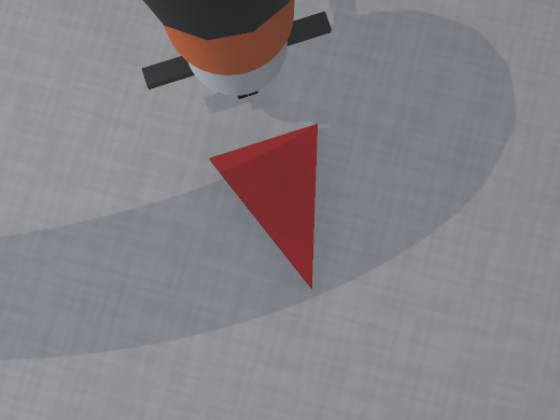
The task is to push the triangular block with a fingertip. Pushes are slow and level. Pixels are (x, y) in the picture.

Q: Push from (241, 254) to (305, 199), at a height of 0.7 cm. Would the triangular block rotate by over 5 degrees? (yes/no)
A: yes
